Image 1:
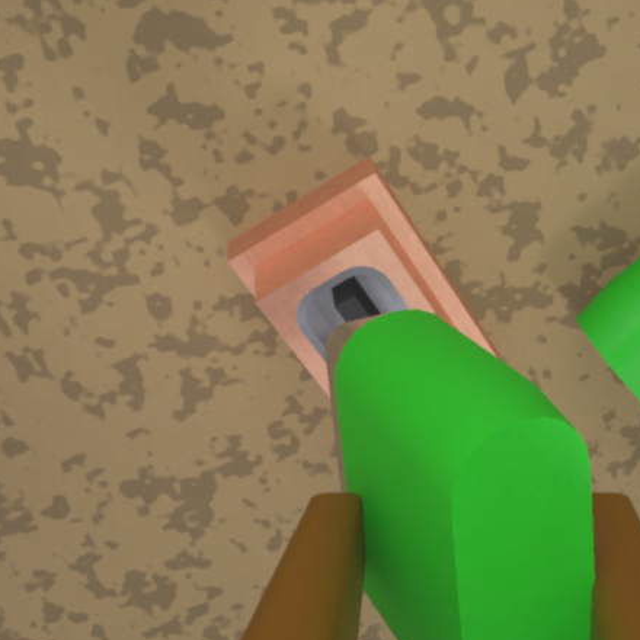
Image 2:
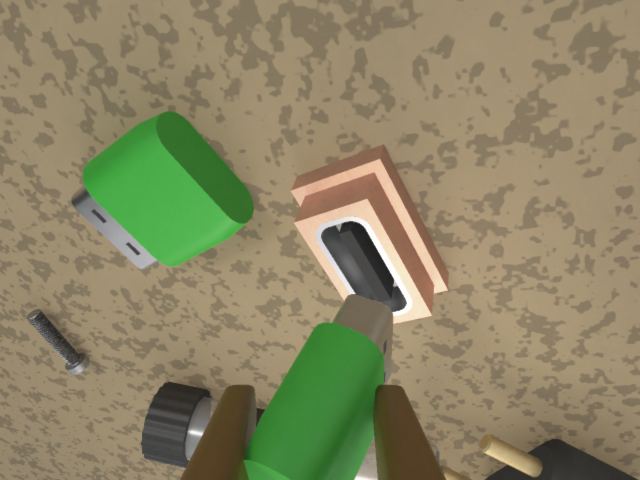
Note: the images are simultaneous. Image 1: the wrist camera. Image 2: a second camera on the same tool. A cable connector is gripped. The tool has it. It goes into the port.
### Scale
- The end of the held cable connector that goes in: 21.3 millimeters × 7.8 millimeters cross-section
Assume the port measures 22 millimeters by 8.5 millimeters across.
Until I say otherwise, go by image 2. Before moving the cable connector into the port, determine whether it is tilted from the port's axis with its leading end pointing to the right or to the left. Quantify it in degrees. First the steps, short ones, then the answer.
Leading end at (370, 337)
20 mm back along its center line: (313, 446)
If it were straight, that would be at (349, 447)
The difference has a component of 34.9 px to the left
At about 7.25 px/mm, that's 34.9 / 7.25 = 4.8 mm
Its tail end leans asin(4.8 / 20) = 14° that way, so its leading end points to the right
=> 14° right
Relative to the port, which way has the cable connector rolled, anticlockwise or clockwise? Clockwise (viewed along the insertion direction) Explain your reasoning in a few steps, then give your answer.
Across its leading end, its midline runs from (348, 329) to (392, 346)
Matched to the port, that would run from (351, 336) to (390, 338)
So it's rolled about 28° clockwise
=> Clockwise
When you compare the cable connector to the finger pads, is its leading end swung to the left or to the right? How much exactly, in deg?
27° right
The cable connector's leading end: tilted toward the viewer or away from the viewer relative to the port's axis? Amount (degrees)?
11° toward
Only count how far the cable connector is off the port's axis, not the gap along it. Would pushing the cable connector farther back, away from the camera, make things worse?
Yes
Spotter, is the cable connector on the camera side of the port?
No
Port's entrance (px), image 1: (388, 364)
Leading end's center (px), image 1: (374, 426)
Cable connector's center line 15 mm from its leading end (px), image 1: (443, 499)
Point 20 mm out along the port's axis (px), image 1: (417, 482)
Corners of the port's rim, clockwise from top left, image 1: (296, 308), (368, 265), (472, 414), (406, 453)
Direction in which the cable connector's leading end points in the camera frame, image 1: [-0.45, -0.22, 0.87]
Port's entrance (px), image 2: (365, 270)
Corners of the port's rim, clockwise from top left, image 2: (315, 230), (359, 217), (411, 308), (370, 317)
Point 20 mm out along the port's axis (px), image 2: (345, 356)
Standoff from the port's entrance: 13.7 mm
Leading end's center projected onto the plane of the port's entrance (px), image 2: (380, 281)
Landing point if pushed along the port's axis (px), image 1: (359, 350)
